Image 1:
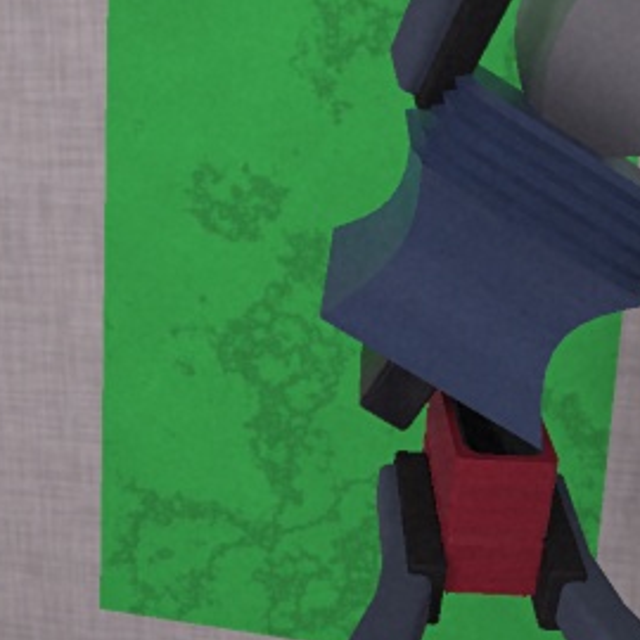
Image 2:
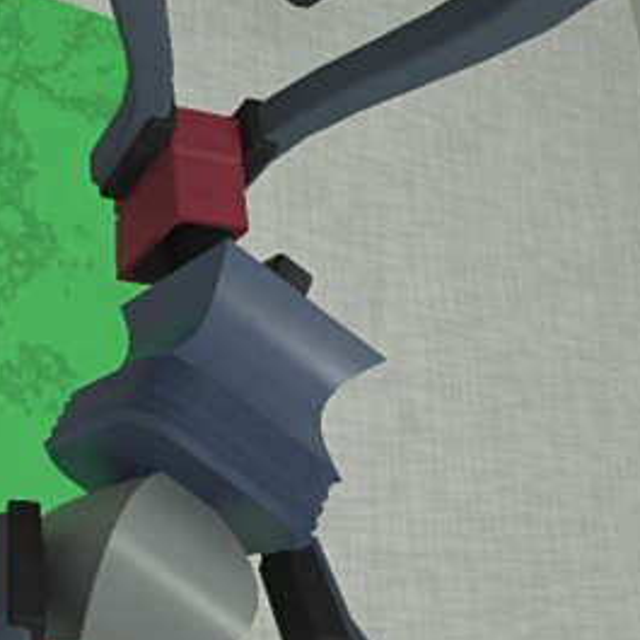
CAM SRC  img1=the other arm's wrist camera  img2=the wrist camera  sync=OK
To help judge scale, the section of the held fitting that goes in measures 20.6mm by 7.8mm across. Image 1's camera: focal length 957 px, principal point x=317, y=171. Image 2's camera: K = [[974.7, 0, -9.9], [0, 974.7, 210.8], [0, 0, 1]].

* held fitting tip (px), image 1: x=381, y=386
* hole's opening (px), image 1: x=490, y=405
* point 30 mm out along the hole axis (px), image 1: x=517, y=216
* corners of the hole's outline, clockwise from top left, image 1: x=448, y=364, x=507, y=367, x=540, y=452, x=471, y=449
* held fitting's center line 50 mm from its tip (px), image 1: x=582, y=98
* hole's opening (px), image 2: x=178, y=255
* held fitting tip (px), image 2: x=264, y=281
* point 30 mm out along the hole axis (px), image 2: x=188, y=418
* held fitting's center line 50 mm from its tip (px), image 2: x=151, y=521
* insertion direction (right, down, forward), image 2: [0.04, -0.87, 0.49]
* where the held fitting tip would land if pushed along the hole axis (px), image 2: x=263, y=268
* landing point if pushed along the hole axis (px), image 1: x=379, y=402
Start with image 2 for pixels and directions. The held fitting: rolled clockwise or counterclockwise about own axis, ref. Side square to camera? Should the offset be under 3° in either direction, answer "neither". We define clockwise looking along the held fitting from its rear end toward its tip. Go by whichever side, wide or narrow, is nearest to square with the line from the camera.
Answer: clockwise
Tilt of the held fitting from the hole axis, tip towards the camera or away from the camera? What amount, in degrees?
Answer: away, 12°
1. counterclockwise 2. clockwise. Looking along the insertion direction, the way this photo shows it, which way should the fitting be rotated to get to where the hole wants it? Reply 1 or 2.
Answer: 1
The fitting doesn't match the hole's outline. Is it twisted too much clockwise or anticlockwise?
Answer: clockwise
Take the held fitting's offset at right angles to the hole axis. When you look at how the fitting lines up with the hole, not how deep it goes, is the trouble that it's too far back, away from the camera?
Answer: Yes
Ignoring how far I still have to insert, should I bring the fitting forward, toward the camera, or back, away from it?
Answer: I should bring it forward.
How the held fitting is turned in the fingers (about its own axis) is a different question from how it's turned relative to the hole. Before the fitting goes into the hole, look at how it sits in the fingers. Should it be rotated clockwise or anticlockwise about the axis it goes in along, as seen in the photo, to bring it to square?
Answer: It should be rotated anticlockwise.
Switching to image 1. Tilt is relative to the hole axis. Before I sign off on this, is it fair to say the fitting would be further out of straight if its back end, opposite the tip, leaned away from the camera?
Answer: Yes
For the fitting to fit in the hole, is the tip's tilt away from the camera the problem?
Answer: No
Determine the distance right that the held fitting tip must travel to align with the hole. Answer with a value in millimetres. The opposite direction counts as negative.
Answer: +16.0
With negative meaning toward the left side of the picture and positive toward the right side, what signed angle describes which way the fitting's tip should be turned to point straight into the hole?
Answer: +27°
